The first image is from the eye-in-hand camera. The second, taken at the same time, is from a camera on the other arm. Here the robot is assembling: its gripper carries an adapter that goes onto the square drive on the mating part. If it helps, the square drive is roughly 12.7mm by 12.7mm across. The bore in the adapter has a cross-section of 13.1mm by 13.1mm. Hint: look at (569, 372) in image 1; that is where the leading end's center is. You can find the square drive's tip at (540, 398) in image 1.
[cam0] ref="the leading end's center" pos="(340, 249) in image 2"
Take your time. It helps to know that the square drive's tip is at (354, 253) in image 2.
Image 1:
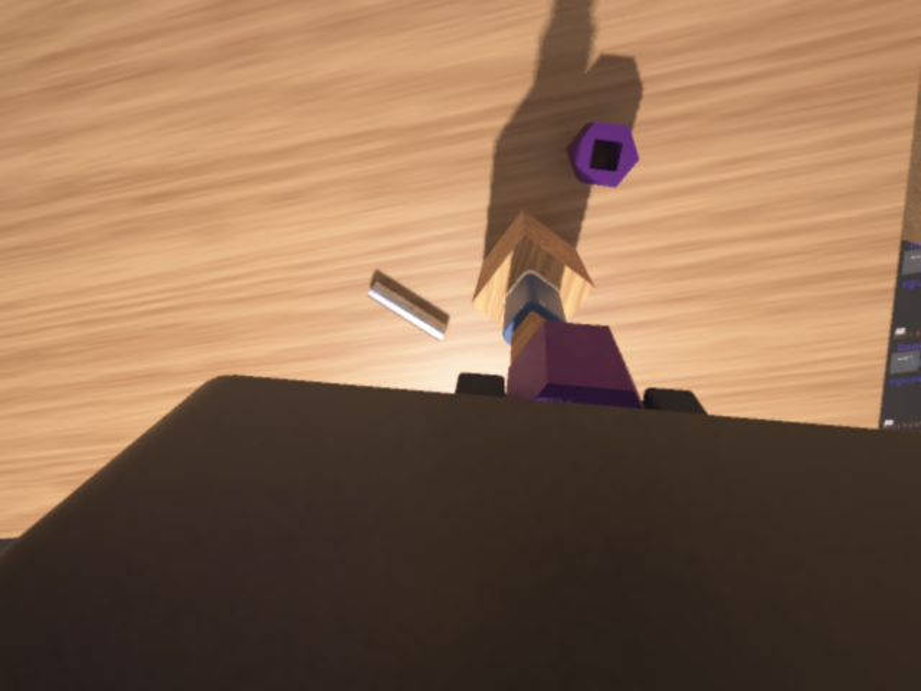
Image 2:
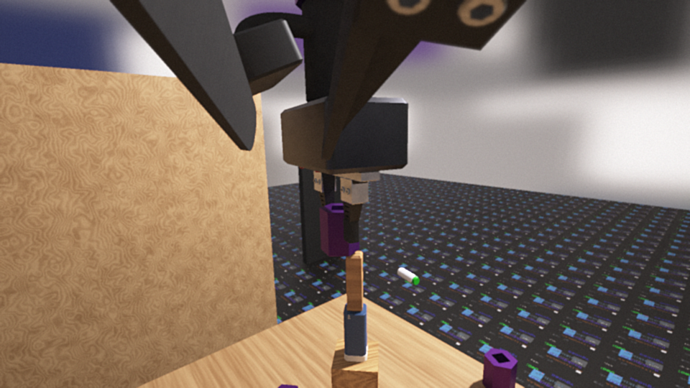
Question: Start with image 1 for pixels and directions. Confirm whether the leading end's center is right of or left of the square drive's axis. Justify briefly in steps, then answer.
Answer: Leading end at (569, 372), square drive at (540, 398)
Gap along the axis ≈ 2.9 mm
Pushed straight on, it lands at (568, 367)
Its miss has a component of 31.7 px right
Scale that way ≈ 3.87 px/mm
Offset = 31.7 / 3.87 = 8.2 mm
=> right
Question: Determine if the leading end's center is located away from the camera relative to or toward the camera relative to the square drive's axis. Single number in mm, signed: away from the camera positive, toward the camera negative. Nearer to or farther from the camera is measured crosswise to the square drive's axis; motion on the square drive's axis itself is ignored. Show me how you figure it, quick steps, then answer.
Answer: Image 1: leading end at (569, 372), square drive at (540, 398)
Image 2: leading end at (340, 249), square drive at (354, 253)
Let g be the gap along the axis, d the offset away from image 1's camera, and s the offset to the right in image 1
s ≈ 8.2 mm
In image 1 it looks -5.9 mm out along the axis: 0.48 g + 0.88 d - 0.05 s = -5.9
In image 2 it looks 3.0 mm out along the axis: 0.93 g + 0.25 d + 0.28 s = 3.0
Solving: g = 2.9 mm, d = -7.8 mm
=> -7.8
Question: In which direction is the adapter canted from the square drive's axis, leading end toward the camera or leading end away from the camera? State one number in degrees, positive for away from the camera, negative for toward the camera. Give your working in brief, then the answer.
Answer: If it were straight, the adapter would be seen about 26° from end-on
It's seen about 25° from end-on
Its rear end leans 26 - 25 = 1° toward the camera, so its leading end points away from the camera
=> 1
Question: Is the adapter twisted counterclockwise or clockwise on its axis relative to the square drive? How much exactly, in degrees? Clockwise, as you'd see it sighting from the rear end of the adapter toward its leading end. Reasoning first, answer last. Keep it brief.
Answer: Across its leading end, its midline runs from (525, 344) to (612, 400)
Matched to the square drive, that would run from (527, 342) to (610, 402)
So it's rolled about 3° counterclockwise
=> 3° counterclockwise
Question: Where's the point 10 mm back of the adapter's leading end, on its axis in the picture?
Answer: (572, 390)
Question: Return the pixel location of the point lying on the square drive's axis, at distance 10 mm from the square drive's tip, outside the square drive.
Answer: (542, 417)
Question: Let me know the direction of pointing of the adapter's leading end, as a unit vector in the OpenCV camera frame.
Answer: [0.13, -0.37, 0.92]
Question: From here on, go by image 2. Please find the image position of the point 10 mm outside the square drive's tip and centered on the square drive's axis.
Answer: (354, 241)
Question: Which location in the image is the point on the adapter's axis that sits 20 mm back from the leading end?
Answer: (339, 226)
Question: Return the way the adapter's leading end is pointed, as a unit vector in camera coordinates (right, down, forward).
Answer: [0.02, 0.97, 0.23]
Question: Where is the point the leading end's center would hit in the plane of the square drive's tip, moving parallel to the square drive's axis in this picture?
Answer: (340, 252)
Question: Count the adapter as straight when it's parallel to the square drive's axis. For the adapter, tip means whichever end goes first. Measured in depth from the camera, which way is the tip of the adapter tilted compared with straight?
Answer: Away from the camera
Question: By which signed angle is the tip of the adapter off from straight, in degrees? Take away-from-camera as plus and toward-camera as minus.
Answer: +2°
